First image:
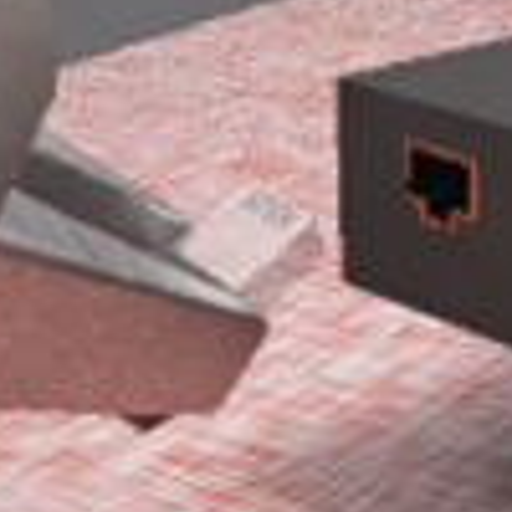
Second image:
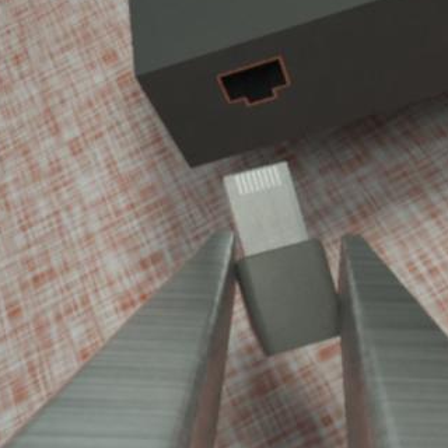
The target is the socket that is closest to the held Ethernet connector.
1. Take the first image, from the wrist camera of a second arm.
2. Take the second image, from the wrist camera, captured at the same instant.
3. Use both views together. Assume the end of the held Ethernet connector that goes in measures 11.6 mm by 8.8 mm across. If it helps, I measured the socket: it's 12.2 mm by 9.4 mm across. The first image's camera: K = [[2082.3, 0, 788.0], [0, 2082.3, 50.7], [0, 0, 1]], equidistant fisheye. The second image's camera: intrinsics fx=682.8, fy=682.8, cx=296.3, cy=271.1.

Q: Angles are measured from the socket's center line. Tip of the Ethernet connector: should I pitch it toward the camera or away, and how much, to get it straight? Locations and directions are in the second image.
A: Away, 25°
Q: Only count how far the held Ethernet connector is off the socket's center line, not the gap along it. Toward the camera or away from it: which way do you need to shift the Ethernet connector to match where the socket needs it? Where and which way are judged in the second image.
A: Toward
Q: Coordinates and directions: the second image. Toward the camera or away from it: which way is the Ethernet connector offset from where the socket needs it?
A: Away
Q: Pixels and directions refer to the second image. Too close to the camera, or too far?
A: Too far.
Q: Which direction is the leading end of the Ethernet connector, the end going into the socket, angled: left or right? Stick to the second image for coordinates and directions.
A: left
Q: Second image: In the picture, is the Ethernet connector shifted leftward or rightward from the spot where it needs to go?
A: It's shifted leftward.
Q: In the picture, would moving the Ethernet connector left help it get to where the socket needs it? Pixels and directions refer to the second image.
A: No
